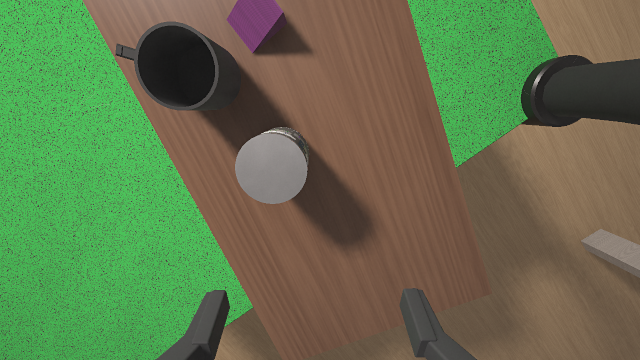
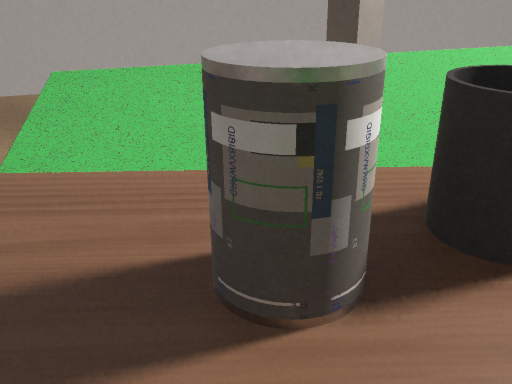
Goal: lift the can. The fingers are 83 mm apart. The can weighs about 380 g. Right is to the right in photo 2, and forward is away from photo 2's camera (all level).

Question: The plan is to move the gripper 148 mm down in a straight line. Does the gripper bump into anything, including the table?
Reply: No.
